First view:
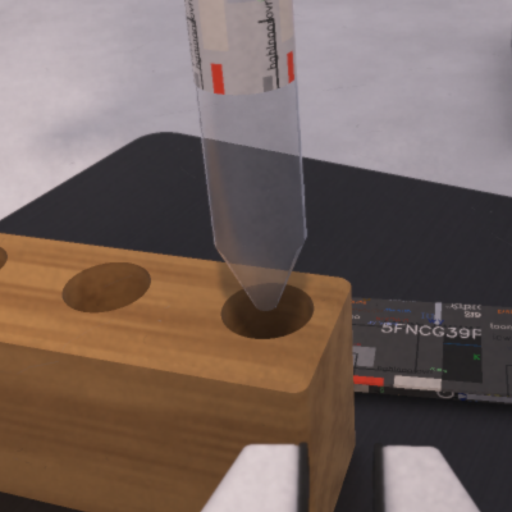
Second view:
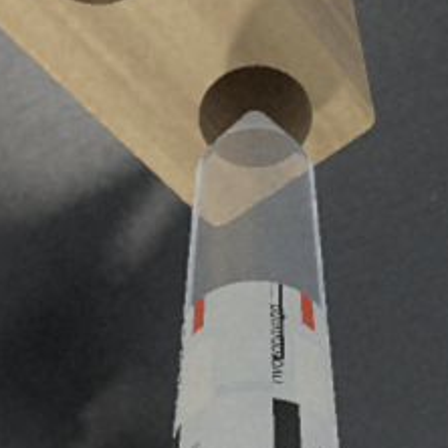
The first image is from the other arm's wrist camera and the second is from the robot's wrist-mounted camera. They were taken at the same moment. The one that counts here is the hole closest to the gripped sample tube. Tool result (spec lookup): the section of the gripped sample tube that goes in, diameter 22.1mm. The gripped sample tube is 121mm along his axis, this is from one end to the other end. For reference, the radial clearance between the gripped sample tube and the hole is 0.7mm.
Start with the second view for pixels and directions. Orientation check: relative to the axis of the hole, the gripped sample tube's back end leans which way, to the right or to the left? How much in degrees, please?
0°
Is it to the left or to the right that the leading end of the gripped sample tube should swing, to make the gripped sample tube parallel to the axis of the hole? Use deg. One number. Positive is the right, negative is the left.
0
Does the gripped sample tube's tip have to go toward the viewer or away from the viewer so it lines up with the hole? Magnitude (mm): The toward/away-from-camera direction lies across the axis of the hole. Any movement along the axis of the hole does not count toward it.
0.1 mm away
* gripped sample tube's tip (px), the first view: [266, 304]
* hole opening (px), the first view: [267, 309]
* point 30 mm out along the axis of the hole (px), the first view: [258, 205]
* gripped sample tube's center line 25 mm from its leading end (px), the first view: [258, 217]
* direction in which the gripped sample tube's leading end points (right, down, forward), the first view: [0.05, 0.88, 0.48]
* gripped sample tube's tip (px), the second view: [254, 123]
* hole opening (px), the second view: [255, 119]
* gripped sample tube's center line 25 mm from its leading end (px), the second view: [254, 197]
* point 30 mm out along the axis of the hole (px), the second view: [255, 208]
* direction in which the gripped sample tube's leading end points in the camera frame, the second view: [0.03, -0.75, 0.67]
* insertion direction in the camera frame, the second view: [0.03, -0.75, 0.66]
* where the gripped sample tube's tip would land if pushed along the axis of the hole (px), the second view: [254, 119]
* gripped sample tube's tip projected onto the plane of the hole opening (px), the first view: [266, 309]
